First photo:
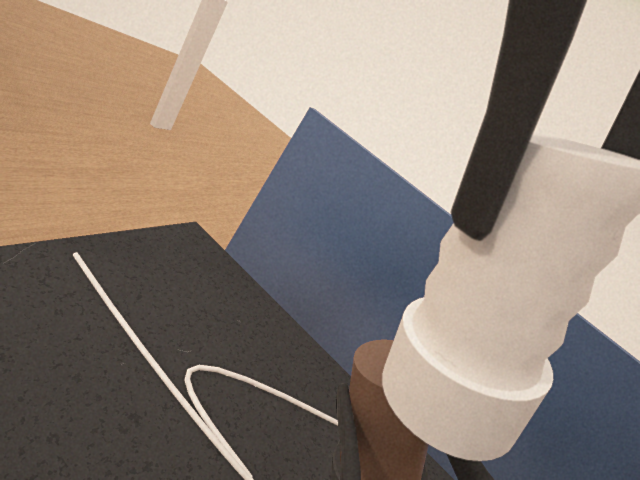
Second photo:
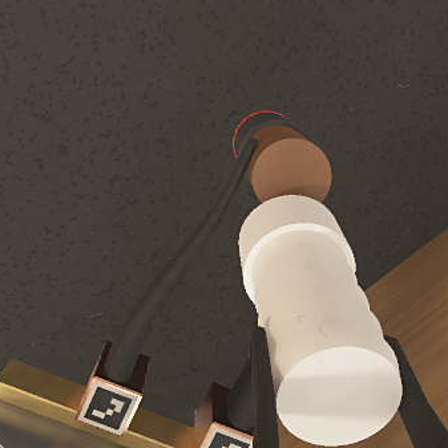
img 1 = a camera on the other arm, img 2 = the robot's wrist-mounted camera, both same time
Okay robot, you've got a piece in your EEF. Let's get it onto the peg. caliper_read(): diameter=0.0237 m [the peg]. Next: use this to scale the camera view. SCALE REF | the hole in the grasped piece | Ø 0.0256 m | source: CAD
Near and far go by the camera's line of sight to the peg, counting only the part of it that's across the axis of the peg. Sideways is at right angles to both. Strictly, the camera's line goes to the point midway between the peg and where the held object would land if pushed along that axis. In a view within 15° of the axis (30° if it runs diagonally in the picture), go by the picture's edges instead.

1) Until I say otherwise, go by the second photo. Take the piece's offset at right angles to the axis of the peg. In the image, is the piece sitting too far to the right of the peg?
No
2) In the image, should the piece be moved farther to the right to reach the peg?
Yes
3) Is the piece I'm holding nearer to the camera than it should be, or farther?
It's farther than it should be.
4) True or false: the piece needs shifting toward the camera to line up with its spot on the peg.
True
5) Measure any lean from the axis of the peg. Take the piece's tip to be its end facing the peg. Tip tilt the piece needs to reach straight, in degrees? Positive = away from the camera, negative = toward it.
+9.9°
